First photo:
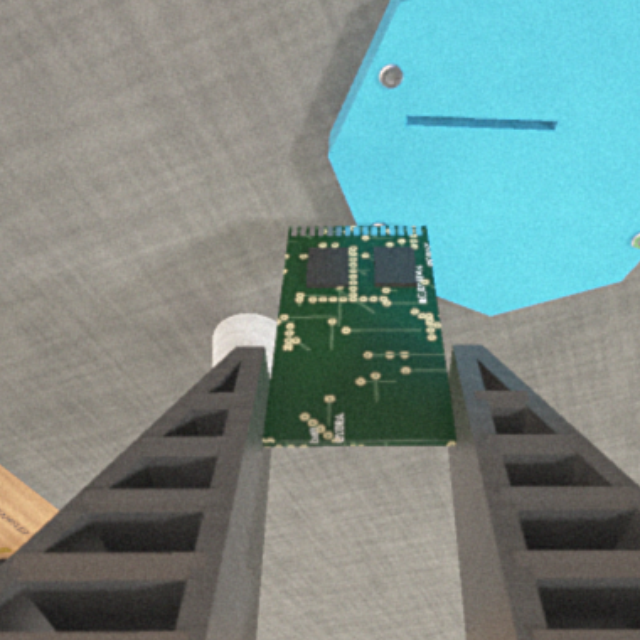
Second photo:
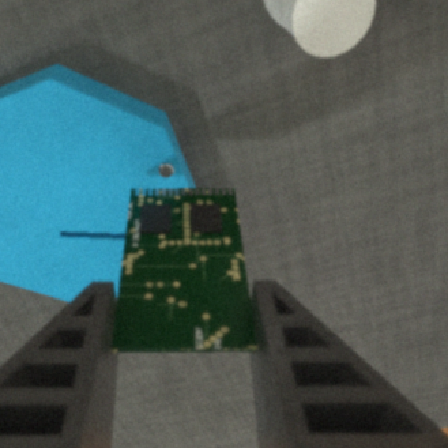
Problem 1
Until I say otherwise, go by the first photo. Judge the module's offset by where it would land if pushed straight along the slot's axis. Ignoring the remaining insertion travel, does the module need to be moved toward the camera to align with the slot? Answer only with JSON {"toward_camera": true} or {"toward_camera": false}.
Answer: {"toward_camera": true}
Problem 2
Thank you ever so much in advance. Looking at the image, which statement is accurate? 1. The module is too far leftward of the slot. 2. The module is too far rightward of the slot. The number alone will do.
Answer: 1
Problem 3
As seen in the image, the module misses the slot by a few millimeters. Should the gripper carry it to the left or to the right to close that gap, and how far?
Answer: To the right, 29.8 mm
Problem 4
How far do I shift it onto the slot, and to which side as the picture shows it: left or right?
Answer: 29.8 mm to the right
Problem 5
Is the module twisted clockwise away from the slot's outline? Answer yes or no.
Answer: No
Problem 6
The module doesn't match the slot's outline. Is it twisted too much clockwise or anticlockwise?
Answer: anticlockwise
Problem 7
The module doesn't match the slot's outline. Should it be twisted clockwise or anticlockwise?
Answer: clockwise
